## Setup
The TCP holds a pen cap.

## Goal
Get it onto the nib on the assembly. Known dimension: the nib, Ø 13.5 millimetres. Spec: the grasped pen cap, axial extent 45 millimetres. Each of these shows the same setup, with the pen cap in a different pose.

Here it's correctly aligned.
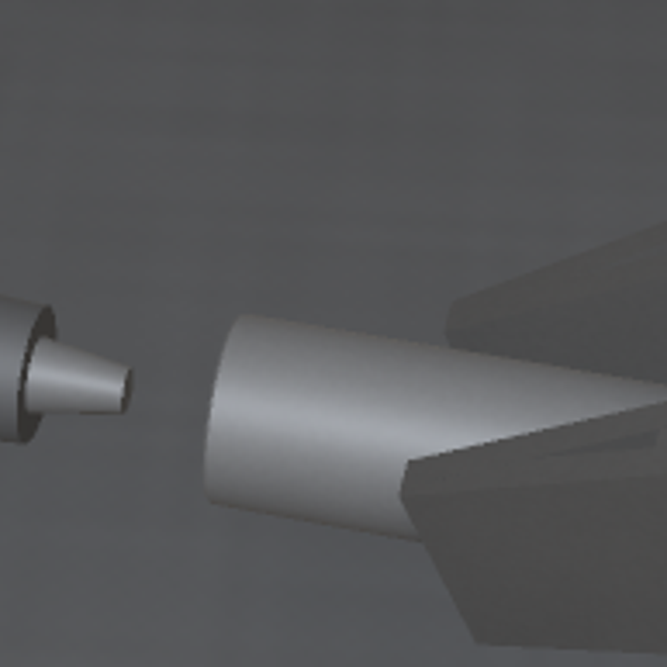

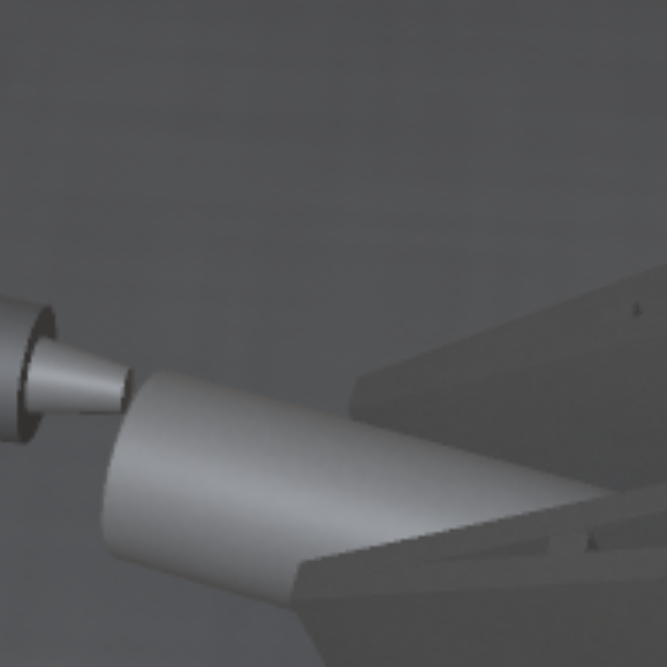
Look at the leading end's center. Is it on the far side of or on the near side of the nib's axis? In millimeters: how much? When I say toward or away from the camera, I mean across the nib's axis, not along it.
1 mm to the near side
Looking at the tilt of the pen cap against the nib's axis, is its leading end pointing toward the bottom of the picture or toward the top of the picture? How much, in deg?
5° up
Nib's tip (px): x=127, y=390
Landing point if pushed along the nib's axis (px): x=112, y=458
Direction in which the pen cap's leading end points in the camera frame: [-0.92, -0.19, 0.35]

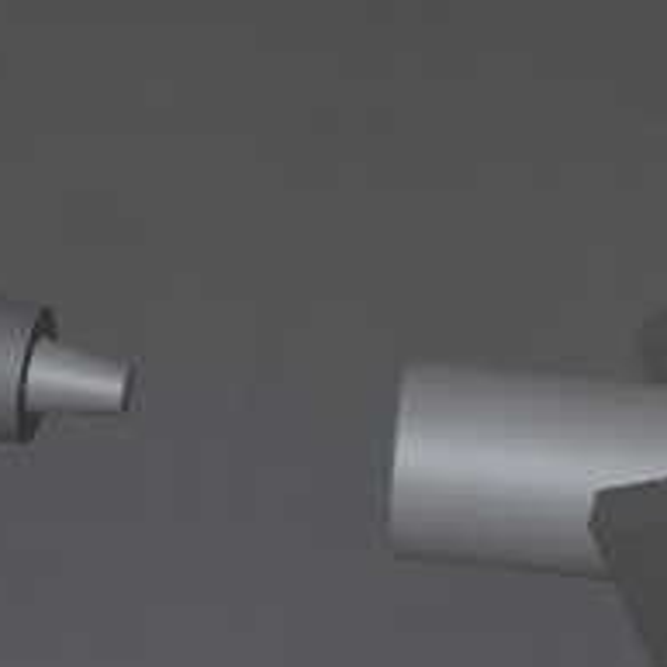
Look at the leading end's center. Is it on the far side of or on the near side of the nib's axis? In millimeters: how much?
2 mm to the near side
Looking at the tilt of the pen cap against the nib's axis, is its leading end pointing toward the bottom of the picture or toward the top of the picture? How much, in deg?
4° down
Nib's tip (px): x=127, y=390
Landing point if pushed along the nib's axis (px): x=120, y=408
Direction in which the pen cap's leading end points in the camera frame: [-0.98, -0.07, 0.18]

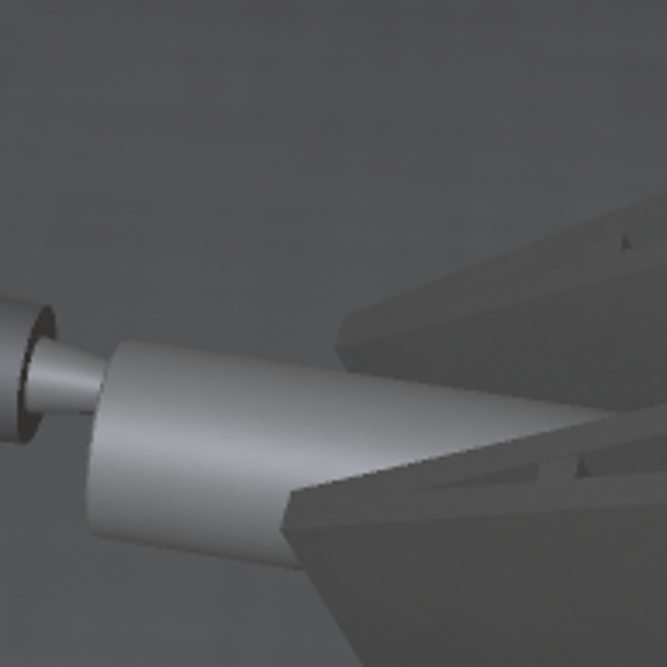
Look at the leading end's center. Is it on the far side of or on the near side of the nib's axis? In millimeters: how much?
9 mm to the near side
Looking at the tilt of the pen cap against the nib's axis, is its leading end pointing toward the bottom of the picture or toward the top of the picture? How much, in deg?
1° down
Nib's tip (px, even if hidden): x=127, y=390
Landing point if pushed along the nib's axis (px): x=96, y=435
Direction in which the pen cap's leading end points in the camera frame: [-0.97, -0.11, 0.21]

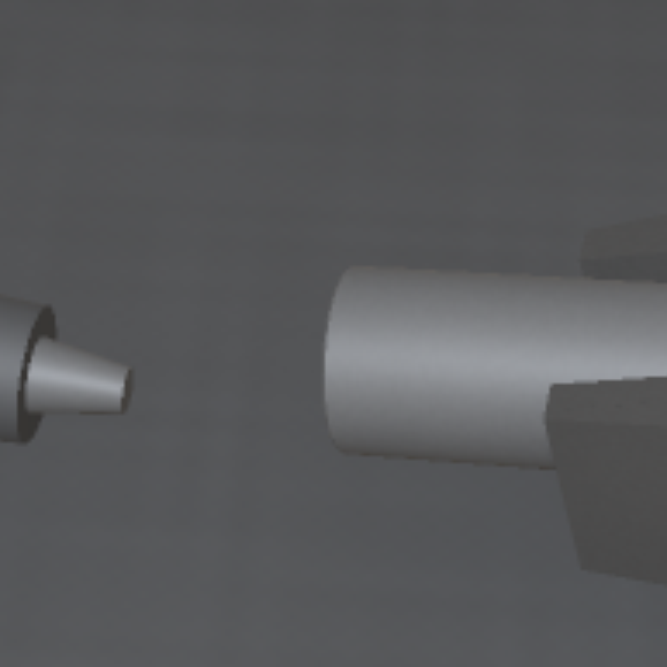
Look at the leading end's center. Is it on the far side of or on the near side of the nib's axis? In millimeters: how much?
8 mm to the far side
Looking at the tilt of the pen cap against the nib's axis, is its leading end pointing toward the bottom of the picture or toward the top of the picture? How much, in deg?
6° down
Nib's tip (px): x=127, y=390
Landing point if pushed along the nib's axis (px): x=156, y=326
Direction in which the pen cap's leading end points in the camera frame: [-0.94, -0.01, 0.34]

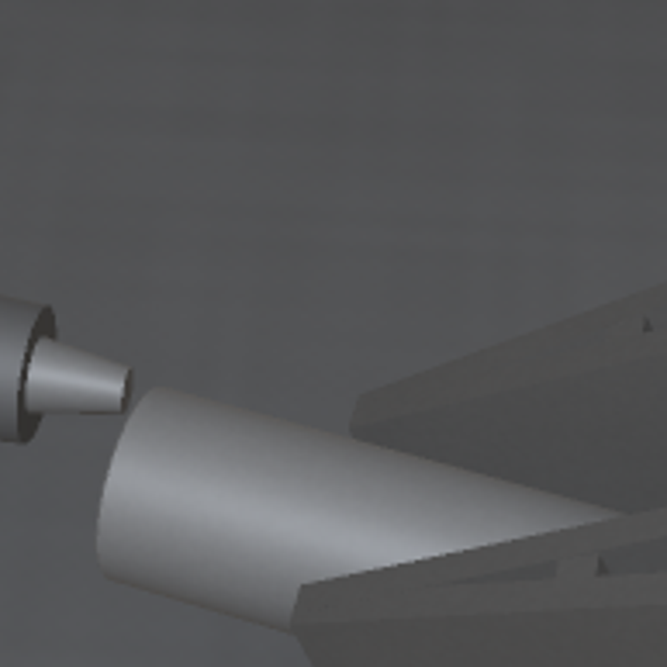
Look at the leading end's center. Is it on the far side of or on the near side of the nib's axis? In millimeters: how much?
8 mm to the near side
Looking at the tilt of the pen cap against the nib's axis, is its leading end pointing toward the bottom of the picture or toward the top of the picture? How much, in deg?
5° up
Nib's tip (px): x=127, y=390
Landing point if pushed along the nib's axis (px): x=92, y=474
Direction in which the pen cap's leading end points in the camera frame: [-0.92, -0.19, 0.34]
